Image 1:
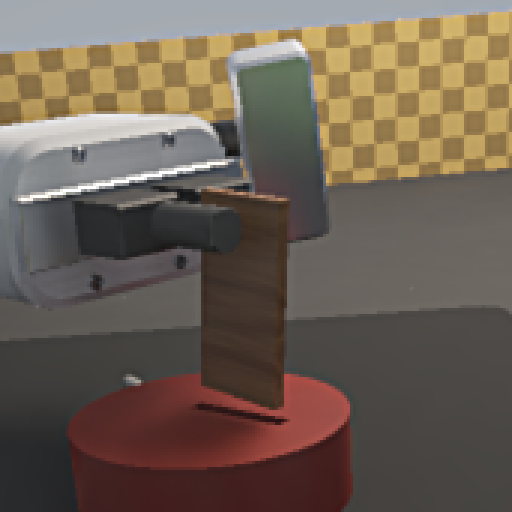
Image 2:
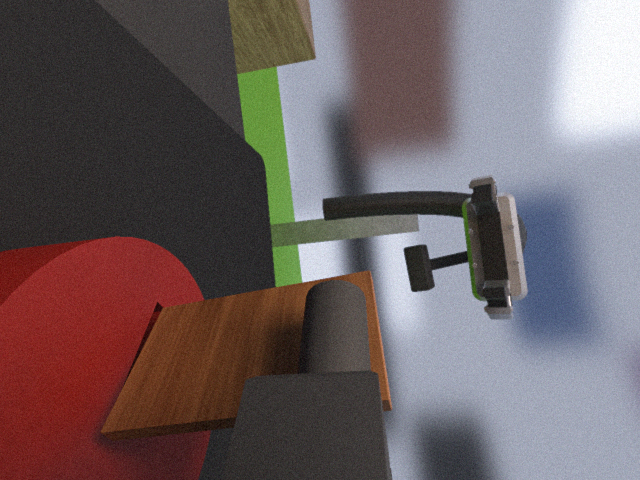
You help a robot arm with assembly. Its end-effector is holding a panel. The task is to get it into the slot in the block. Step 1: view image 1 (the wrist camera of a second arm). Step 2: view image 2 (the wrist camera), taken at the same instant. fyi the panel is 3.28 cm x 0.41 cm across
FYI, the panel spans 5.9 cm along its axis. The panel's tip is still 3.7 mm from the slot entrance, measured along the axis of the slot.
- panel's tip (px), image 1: (240, 396)
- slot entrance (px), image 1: (238, 413)
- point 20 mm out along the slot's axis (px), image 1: (233, 348)
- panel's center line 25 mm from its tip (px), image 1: (241, 314)
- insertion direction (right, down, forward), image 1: [0.07, 0.91, 0.41]
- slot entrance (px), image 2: (139, 363)
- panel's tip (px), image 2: (140, 364)
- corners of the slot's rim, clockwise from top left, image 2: (157, 301), (166, 310), (118, 440), (103, 435)
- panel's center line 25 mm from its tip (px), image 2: (234, 350)
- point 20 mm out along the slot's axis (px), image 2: (211, 359)
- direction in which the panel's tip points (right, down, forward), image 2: [-0.97, 0.20, 0.17]
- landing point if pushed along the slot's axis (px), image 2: (127, 365)
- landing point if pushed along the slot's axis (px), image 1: (241, 408)
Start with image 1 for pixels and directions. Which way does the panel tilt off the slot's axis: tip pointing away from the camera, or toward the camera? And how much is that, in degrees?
2° toward
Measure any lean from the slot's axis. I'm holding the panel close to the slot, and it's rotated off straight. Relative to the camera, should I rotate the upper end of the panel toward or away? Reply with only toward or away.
toward
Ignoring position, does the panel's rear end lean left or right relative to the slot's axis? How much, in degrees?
5° right
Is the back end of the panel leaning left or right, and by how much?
Right, 5°
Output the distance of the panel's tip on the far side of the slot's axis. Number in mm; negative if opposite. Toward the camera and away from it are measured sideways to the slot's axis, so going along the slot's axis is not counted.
4.4
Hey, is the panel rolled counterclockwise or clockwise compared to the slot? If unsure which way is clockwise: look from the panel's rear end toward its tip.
clockwise
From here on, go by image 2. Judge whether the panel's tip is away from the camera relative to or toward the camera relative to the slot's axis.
toward
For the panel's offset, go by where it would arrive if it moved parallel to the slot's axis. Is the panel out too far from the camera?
No
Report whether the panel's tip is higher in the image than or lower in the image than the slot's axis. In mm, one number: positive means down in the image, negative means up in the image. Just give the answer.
0.3
